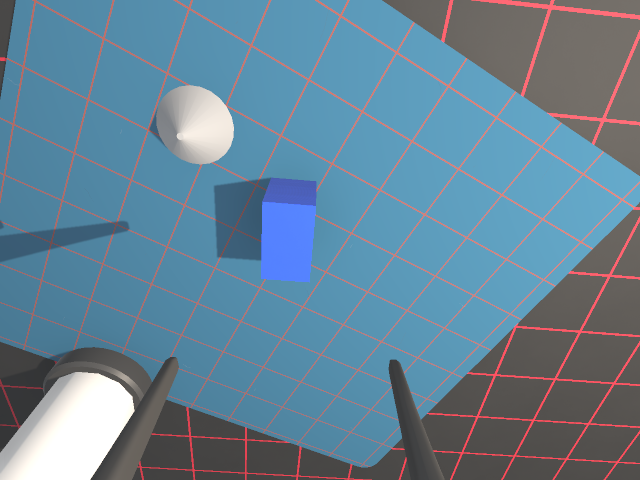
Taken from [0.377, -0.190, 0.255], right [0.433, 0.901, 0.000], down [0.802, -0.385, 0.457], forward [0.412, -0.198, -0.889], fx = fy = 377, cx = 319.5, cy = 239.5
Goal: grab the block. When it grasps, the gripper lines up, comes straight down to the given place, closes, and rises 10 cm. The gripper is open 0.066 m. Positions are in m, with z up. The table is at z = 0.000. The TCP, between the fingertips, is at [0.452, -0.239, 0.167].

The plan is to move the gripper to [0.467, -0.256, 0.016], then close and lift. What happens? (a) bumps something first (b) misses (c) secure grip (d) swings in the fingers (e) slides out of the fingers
c

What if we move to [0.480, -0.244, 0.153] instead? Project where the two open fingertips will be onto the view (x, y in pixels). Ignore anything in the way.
[223, 388] and [396, 390]

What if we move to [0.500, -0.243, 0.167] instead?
[244, 454] and [423, 455]

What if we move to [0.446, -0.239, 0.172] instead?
[161, 362] and [385, 364]

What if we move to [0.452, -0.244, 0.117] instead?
[207, 279] and [359, 281]

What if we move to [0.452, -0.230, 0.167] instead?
[200, 354] and [414, 356]

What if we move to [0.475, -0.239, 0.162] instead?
[222, 395] and [410, 397]

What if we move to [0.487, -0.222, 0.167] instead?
[279, 416] and [470, 418]
